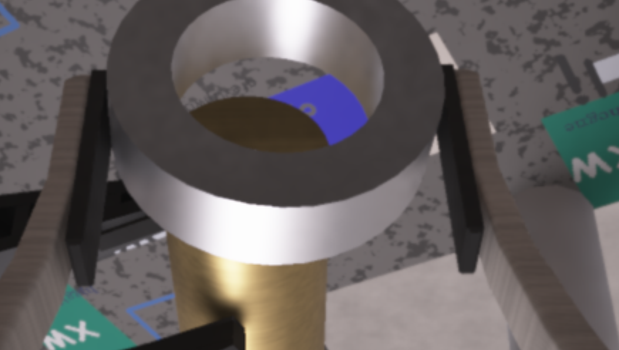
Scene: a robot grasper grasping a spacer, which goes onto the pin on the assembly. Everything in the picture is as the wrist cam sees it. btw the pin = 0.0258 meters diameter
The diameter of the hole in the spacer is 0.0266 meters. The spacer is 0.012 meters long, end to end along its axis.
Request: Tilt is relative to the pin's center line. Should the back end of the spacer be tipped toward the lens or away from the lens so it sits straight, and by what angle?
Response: Away from the lens, 5°

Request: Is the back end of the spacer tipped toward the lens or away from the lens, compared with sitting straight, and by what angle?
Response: Toward the lens, 5°

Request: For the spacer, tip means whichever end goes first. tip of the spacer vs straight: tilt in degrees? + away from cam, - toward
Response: +5°

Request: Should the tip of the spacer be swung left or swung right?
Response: It should be swung right.

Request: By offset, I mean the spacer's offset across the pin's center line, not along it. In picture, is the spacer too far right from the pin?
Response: Yes

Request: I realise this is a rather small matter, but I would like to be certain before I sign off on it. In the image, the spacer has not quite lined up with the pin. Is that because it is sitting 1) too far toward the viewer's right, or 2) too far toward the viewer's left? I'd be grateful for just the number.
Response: 1

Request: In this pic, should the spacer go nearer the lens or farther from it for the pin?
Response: Farther

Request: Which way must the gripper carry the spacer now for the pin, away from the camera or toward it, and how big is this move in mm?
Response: Away from the camera, 7.6 mm.
